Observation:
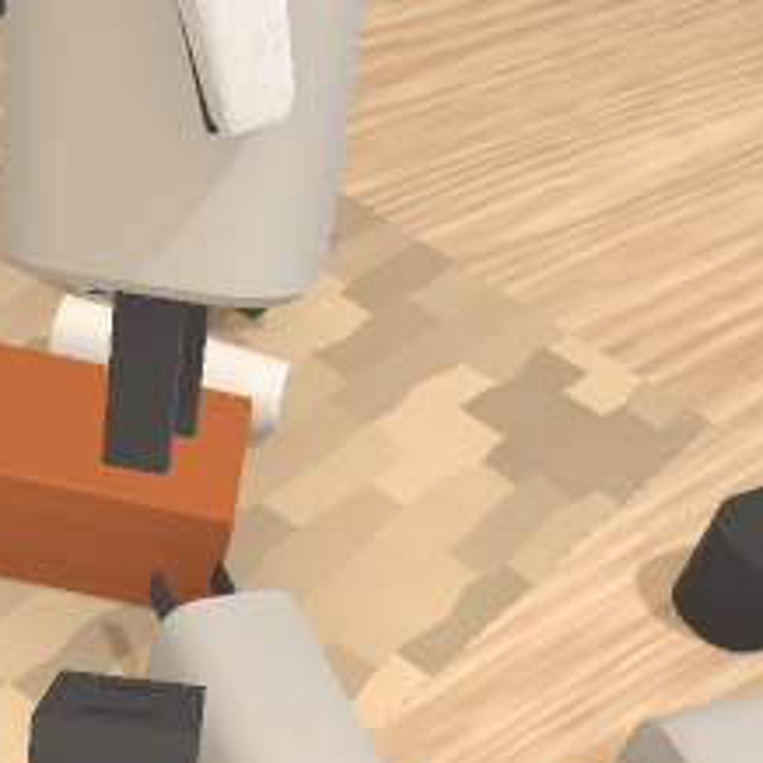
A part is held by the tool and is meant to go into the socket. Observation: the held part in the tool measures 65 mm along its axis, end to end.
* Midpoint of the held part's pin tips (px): [150, 449]
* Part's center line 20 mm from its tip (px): [169, 234]
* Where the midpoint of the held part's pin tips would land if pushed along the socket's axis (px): [127, 690]
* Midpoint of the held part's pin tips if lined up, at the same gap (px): [149, 452]

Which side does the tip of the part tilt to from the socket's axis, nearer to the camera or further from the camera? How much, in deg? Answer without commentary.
15° further

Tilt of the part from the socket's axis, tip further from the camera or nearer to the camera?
Further

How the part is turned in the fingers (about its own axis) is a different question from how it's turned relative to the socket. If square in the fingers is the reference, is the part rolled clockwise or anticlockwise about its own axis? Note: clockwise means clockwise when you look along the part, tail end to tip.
Clockwise
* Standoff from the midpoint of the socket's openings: 24.0 mm

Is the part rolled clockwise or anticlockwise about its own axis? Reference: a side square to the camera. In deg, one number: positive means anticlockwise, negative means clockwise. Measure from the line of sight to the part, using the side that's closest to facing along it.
-11

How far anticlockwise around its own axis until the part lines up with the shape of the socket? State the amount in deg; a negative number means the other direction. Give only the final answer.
8
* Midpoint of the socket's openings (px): [125, 699]
